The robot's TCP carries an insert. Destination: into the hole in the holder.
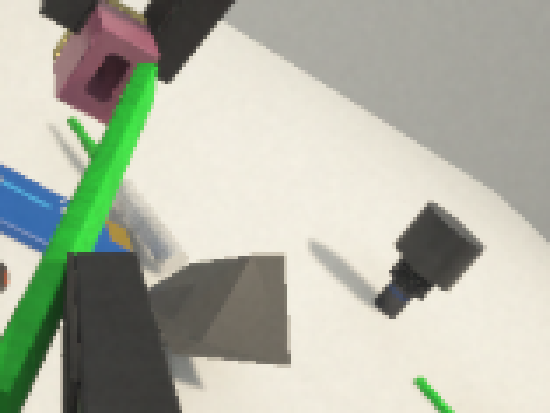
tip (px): (145, 82)
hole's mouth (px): (107, 78)
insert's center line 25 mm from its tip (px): (114, 152)
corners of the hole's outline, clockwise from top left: (109, 51), (132, 64), (105, 104), (83, 92)
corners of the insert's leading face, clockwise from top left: (136, 61), (157, 64), (154, 103), (133, 101)
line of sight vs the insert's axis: 27 degrees
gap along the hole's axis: 0.0009 m
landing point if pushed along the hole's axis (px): (144, 81)
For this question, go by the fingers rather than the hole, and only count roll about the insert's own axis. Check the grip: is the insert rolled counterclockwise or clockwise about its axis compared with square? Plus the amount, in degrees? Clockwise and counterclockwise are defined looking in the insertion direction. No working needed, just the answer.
1 degree counterclockwise
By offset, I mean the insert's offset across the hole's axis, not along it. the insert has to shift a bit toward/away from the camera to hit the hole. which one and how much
toward, 2.4 mm
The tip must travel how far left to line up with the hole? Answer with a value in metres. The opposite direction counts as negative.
0.0060
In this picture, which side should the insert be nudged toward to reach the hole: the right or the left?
It should be nudged toward the left.
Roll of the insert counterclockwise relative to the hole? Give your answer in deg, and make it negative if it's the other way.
29
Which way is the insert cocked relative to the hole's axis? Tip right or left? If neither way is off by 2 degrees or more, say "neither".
right
